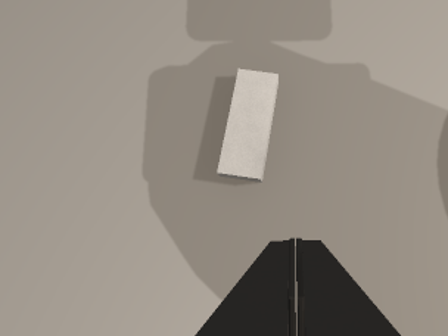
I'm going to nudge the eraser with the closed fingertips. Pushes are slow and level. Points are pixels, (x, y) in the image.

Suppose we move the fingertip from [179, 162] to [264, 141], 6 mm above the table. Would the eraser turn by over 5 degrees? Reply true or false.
true
